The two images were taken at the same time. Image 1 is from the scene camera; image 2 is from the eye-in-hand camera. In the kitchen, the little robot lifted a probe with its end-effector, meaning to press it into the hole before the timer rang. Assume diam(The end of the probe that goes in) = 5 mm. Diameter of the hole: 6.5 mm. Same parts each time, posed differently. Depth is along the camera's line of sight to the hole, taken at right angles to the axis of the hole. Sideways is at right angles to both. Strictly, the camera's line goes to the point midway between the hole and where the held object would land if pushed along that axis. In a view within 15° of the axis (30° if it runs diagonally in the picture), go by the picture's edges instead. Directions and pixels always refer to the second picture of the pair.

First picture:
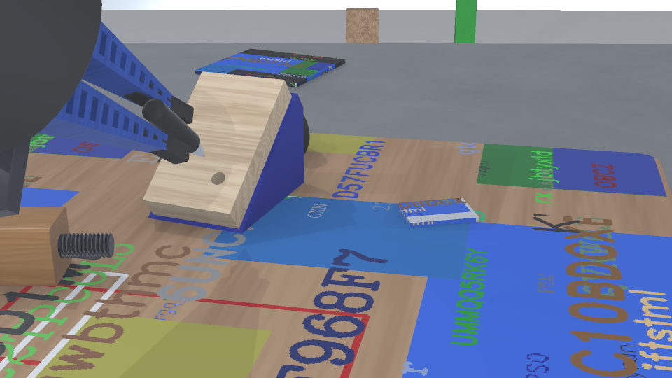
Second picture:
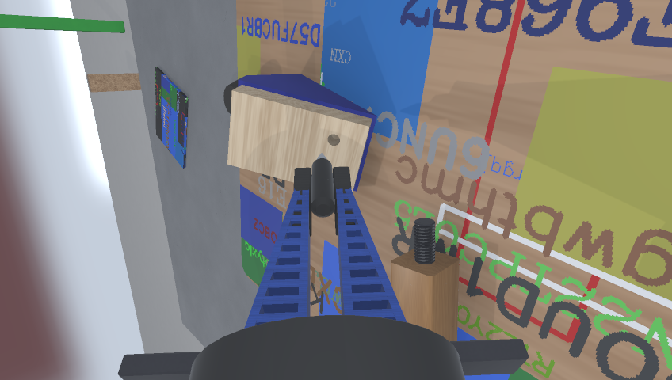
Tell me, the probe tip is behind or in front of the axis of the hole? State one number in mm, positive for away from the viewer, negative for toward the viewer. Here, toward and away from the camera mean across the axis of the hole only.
+4.2
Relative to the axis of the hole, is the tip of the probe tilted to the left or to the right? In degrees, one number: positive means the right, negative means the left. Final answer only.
-12
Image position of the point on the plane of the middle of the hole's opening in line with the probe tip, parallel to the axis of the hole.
(326, 144)

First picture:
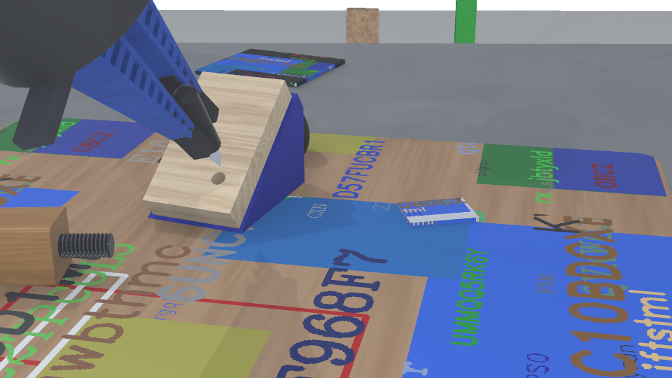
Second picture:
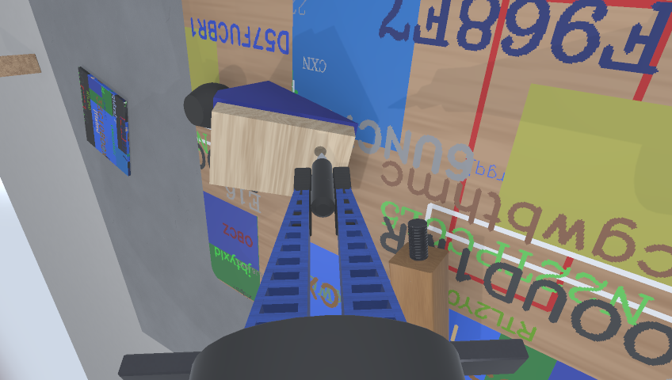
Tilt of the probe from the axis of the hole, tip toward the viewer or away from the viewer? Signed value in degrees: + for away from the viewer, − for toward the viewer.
+4
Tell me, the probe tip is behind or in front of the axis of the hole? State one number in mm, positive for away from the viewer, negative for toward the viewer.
-5.1
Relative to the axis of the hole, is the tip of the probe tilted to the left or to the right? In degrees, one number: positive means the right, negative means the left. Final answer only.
-1
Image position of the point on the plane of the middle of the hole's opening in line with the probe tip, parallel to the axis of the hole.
(321, 143)

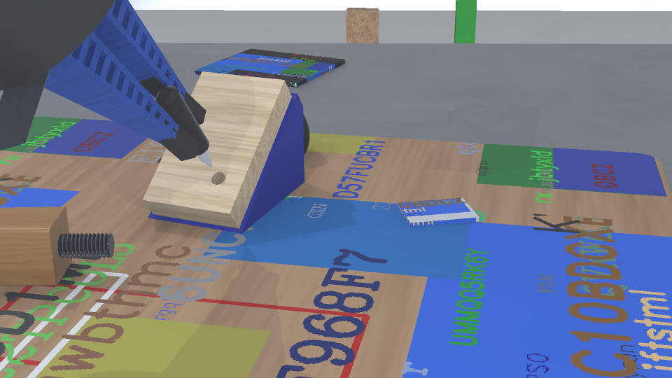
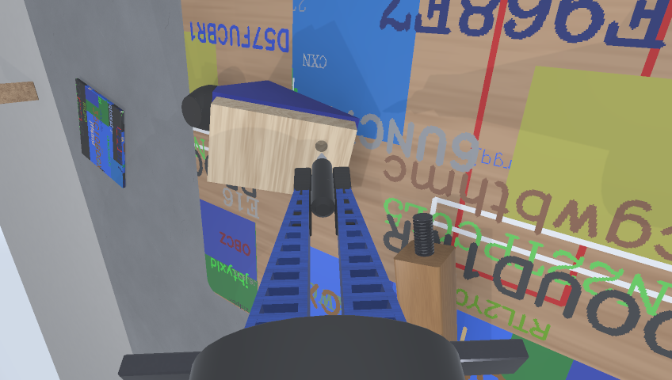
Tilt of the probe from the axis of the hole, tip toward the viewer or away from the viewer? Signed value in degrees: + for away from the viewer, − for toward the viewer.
0
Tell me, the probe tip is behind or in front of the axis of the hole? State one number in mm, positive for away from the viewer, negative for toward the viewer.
0.0
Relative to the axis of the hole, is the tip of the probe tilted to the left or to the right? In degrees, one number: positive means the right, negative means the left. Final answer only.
0
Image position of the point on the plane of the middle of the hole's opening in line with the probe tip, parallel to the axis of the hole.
(321, 146)

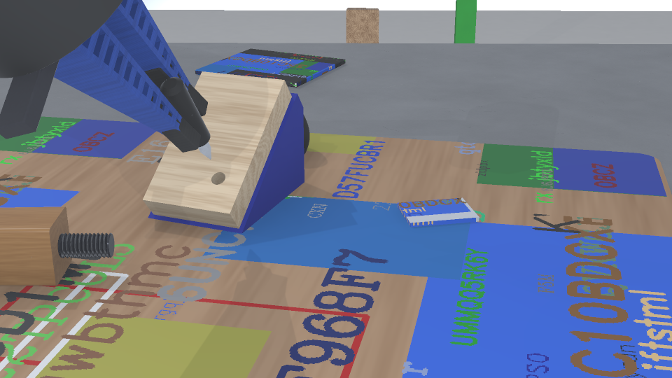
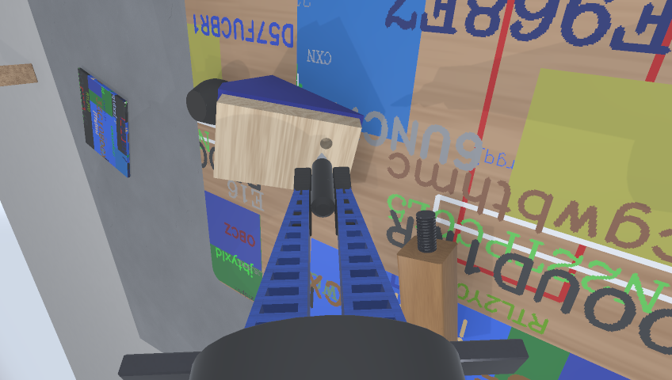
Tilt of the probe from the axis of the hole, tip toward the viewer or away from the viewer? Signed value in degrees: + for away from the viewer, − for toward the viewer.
+3
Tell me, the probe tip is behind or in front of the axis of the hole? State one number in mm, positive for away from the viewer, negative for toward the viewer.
-0.2
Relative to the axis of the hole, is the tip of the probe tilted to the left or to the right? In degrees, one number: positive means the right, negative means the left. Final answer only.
0
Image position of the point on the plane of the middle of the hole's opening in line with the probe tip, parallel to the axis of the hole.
(321, 143)
